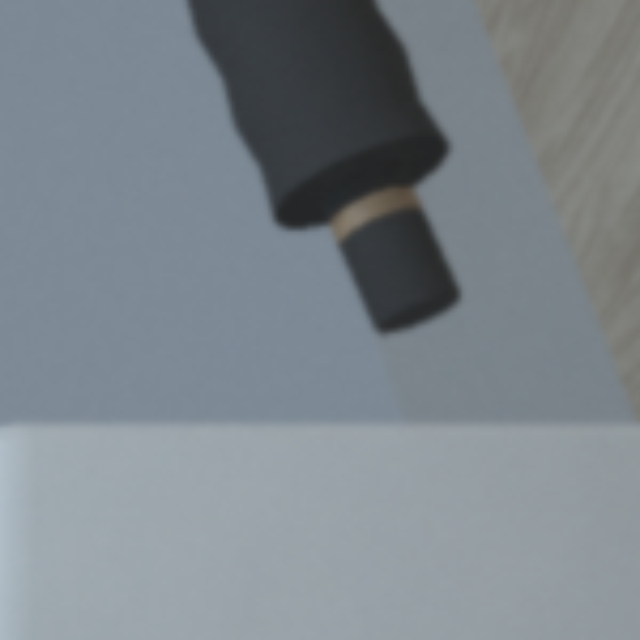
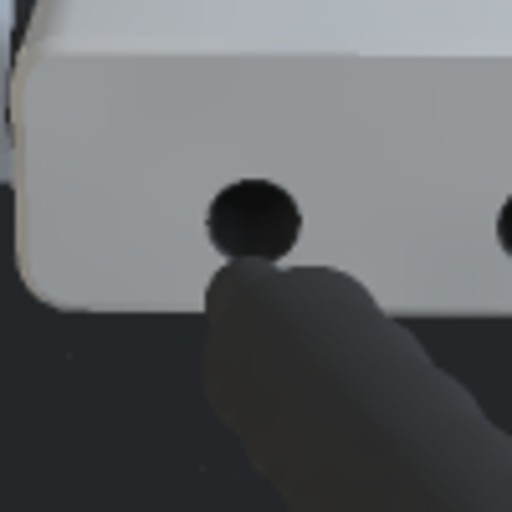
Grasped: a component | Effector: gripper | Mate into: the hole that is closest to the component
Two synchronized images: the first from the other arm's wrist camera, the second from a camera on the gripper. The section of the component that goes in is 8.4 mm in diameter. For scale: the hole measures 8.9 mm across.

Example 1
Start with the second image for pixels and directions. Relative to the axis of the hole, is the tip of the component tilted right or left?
left
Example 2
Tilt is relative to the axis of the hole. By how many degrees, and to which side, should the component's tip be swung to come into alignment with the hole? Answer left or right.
20 degrees, right
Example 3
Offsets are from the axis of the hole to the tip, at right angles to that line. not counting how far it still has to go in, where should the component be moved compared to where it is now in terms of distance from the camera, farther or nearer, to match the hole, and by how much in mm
nearer, 1.0 mm
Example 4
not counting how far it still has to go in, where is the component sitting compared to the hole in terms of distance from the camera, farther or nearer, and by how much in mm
farther, 1.0 mm
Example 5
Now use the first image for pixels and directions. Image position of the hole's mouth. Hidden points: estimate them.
(421, 477)
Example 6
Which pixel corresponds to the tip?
(418, 314)
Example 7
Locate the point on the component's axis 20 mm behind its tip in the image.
(334, 123)
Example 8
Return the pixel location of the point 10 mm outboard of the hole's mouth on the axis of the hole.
(414, 366)
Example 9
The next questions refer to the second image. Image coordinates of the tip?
(244, 295)
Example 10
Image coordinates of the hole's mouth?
(253, 222)
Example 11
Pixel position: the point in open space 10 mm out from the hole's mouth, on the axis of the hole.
(254, 262)
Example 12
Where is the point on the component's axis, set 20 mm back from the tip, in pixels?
(322, 387)
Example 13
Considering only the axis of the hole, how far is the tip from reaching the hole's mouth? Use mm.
15.2 mm
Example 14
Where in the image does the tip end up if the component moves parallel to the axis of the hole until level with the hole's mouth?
(244, 232)
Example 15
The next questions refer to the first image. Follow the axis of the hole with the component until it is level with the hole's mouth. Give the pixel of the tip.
(430, 480)
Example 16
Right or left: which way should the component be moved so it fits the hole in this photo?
left
